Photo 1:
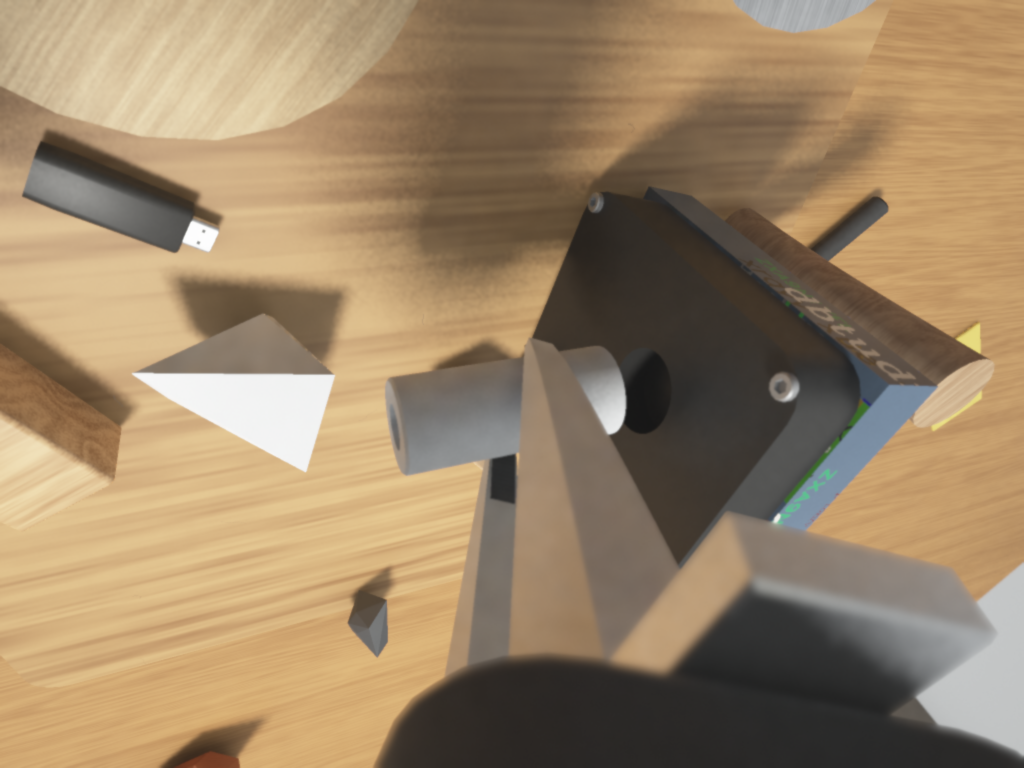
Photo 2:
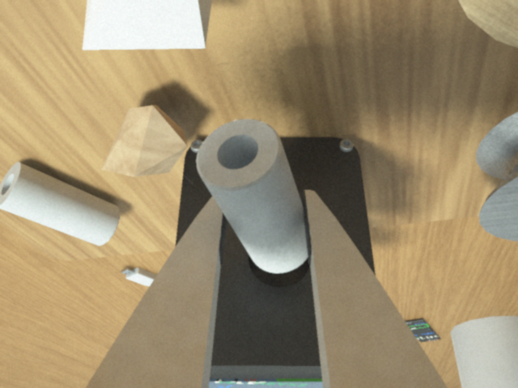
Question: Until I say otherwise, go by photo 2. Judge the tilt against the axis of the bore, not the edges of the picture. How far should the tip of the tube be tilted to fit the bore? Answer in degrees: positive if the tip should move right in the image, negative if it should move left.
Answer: -13°
